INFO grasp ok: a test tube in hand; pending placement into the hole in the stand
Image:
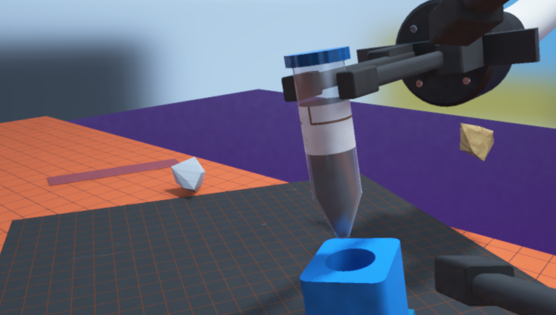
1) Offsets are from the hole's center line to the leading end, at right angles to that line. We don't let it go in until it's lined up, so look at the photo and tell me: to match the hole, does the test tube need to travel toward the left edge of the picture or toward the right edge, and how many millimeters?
Toward the right edge, 2 mm
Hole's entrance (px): (349, 259)
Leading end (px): (343, 236)
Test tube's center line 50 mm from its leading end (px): (329, 142)
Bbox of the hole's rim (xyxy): [324, 248, 375, 271]
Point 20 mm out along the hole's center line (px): (344, 223)
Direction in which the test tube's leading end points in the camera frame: [0.15, 0.97, 0.21]
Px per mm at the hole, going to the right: 1.9
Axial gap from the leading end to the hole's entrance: 12 mm
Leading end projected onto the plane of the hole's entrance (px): (346, 258)
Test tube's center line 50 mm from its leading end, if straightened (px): (329, 142)
